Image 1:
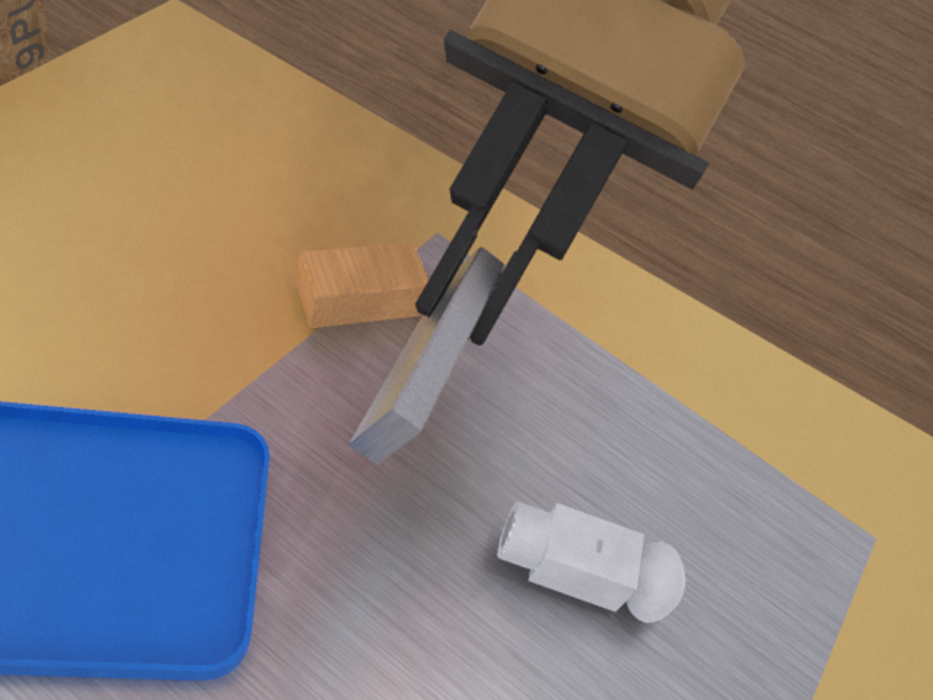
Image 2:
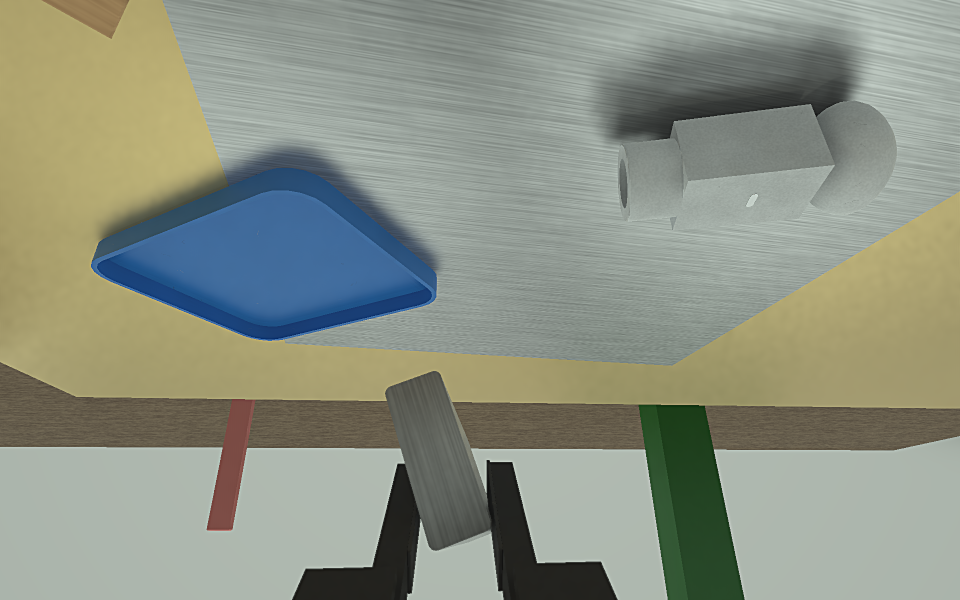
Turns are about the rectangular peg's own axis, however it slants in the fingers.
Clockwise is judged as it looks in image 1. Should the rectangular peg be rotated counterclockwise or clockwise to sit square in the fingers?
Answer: counterclockwise
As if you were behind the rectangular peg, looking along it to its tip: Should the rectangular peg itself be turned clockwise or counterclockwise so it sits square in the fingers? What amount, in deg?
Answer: clockwise, 19 degrees
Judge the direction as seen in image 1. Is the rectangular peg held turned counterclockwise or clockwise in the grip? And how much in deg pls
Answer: clockwise, 19 degrees
